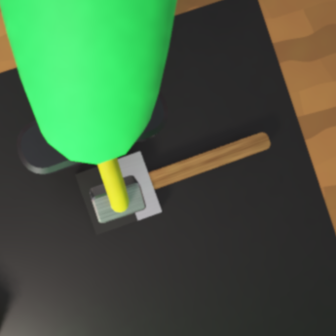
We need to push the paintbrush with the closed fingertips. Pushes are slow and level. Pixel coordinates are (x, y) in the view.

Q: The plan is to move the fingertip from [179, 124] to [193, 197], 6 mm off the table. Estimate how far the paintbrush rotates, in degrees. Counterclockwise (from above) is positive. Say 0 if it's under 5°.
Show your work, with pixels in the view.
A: In the view, it goes mostly down.
The center of mass is at [150, 181].
The push's line passes right of the center of mass.
Pushing down, right of the center of mass, turns it clockwise.
Answer: -29
